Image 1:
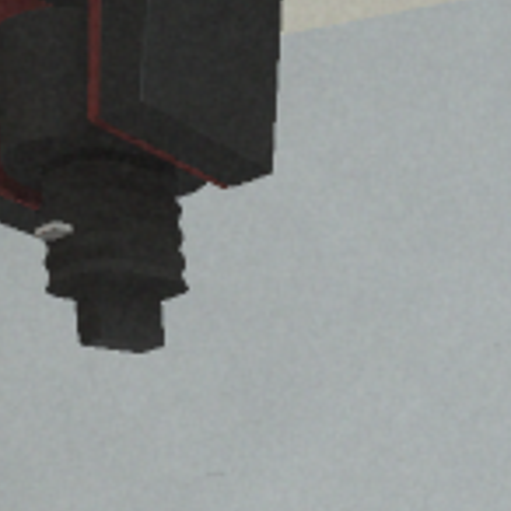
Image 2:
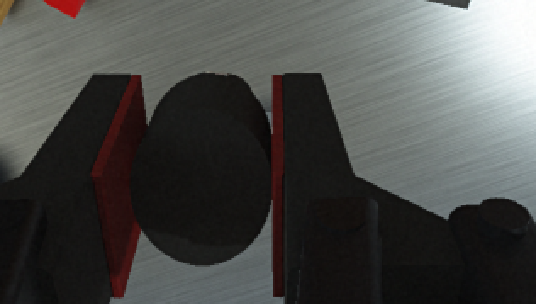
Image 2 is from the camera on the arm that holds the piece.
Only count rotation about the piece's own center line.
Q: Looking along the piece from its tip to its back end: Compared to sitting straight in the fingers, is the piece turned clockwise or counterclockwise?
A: counterclockwise

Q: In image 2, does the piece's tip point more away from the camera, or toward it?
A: away

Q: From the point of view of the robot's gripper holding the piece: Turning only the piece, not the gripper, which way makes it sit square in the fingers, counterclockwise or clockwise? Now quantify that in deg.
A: 5 deg counterclockwise
